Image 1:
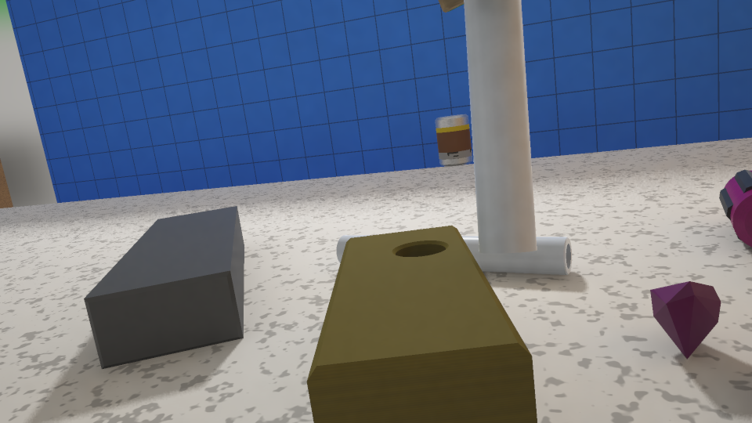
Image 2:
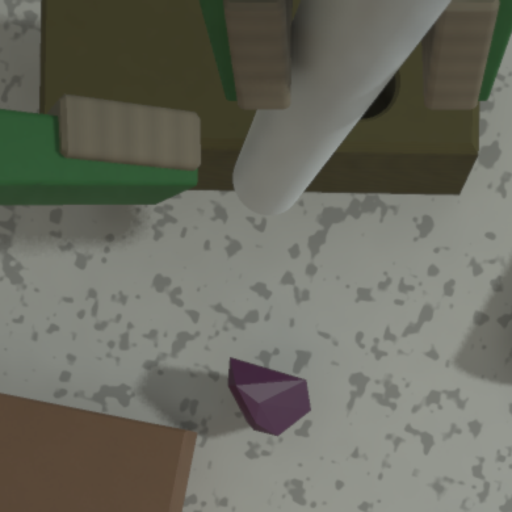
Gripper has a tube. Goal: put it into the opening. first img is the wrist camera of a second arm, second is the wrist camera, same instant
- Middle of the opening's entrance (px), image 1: [420, 248]
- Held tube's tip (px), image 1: [507, 251]
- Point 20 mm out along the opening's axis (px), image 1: [411, 172]
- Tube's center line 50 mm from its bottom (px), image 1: [494, 32]
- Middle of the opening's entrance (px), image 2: [360, 81]
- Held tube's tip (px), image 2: [267, 180]
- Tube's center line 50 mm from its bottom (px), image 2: [321, 85]
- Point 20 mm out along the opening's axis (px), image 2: [364, 28]
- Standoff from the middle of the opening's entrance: 2 mm
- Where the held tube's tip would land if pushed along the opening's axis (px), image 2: [268, 183]
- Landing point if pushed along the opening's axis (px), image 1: [508, 257]
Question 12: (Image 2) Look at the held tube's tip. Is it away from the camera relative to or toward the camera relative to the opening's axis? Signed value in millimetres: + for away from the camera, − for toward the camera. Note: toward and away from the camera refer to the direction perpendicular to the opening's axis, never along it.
-18
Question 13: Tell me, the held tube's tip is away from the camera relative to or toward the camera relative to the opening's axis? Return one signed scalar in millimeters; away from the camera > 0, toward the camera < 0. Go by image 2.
-18
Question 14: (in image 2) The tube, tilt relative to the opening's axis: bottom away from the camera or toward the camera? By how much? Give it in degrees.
Away, 5 deg
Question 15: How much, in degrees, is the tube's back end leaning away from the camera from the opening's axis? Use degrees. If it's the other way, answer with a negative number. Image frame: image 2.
-5
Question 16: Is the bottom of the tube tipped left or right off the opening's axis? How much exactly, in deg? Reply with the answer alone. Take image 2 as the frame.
Left, 12 deg
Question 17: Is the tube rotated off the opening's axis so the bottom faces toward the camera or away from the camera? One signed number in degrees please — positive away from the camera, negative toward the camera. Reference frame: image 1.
-13
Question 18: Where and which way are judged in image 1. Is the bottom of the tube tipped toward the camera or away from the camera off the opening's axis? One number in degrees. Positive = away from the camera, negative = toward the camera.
-13
